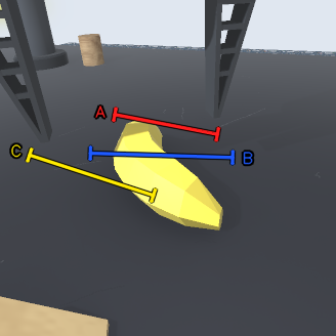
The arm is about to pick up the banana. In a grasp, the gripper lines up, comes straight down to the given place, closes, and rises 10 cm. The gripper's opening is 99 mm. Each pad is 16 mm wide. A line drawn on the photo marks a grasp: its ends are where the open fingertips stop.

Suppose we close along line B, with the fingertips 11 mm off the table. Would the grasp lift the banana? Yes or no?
Yes
